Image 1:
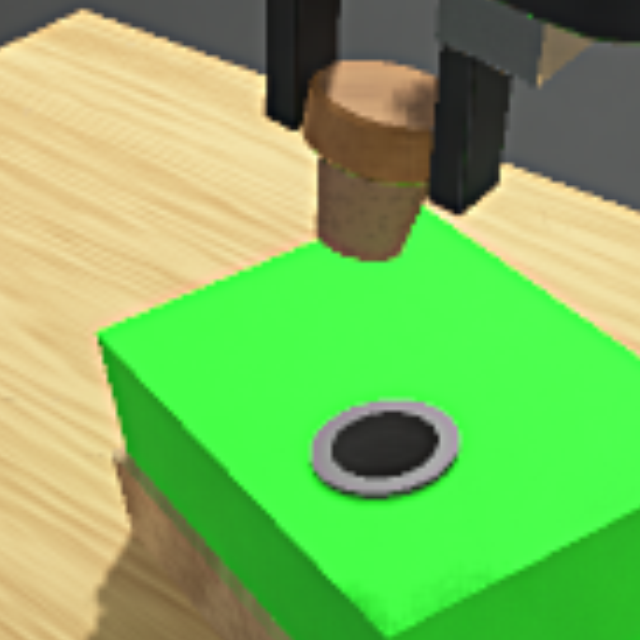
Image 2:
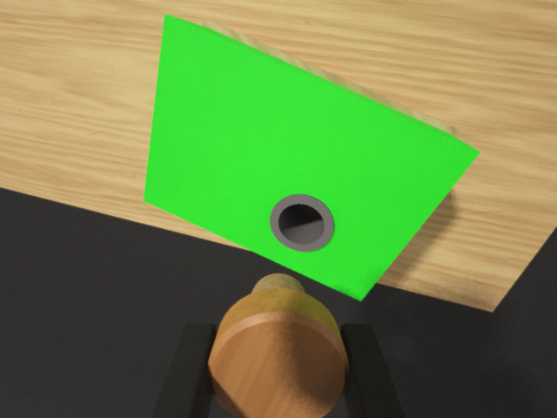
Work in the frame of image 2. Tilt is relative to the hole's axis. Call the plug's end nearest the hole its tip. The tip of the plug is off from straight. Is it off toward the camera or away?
away
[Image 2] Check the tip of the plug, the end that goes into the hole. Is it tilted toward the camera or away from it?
Away from it
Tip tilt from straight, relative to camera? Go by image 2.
17° away from the camera.
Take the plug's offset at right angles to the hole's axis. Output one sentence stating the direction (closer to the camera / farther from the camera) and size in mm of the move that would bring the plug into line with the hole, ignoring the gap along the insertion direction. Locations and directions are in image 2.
Move it 1.0 mm farther from the camera.
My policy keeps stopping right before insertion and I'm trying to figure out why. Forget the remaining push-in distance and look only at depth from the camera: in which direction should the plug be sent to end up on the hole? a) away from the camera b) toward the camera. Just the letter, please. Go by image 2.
a
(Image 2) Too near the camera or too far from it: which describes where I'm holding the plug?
Too near the camera.
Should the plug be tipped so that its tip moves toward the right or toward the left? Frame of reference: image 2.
Its tip should move toward the right.
